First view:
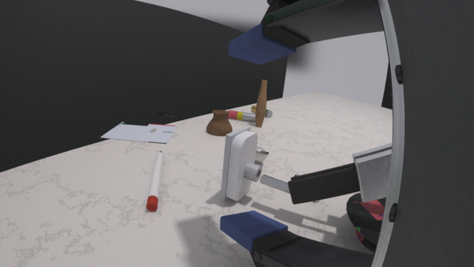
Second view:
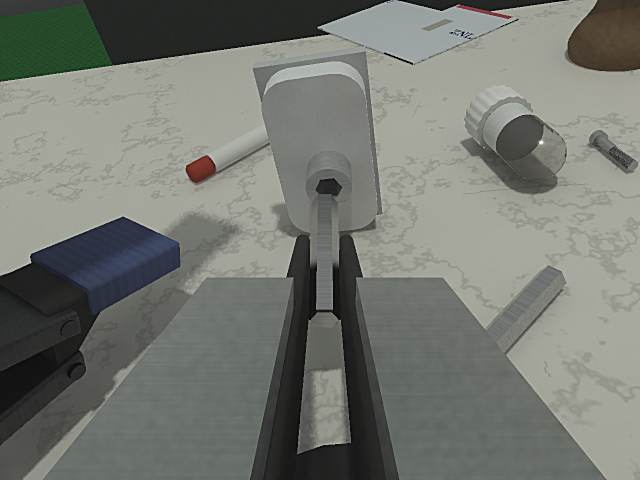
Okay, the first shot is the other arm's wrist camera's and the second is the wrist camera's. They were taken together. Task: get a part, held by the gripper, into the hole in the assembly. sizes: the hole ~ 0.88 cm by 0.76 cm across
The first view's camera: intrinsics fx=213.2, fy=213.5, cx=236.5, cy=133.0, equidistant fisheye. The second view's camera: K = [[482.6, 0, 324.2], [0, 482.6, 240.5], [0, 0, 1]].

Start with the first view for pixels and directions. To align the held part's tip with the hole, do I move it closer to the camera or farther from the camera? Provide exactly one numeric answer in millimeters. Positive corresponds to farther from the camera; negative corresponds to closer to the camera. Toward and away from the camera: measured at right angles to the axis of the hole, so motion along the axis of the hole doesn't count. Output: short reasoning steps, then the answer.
The first view: tip at (261, 178), hole at (258, 174)
The second view: tip at (324, 202), hole at (328, 188)
Let g be the gap along the axis, d the offset away from the first view's camera, and s the offset downward in the first view
s ≈ 2.8 mm
In the first view it looks 3.6 mm out along the axis: 0.96 g + 0.29 d = 3.6
In the second view it looks -1.2 mm across the axis (right is positive): 0.94 d - 0.34 s = -1.2
Solving: g = 3.8 mm, d = -0.3 mm
Answer: 0.3
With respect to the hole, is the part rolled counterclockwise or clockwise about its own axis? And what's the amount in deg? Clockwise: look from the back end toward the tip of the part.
Clockwise, 9 degrees
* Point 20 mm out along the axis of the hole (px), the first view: (280, 181)
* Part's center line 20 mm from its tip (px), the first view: (283, 186)
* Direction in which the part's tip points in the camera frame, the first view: [-0.87, -0.27, 0.40]
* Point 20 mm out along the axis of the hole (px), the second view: (327, 228)
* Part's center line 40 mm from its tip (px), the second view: (324, 300)
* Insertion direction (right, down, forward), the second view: [0.02, -0.66, 0.75]
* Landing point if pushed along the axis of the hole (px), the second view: (324, 195)
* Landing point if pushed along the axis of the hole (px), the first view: (257, 177)
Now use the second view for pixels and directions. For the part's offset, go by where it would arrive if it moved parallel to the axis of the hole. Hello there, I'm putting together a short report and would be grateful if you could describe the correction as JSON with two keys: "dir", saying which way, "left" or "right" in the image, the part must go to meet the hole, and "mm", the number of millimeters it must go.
{"dir": "right", "mm": 1.2}
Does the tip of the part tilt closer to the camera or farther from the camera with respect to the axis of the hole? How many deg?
Closer, 2 degrees
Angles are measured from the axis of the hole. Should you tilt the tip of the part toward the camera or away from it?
away
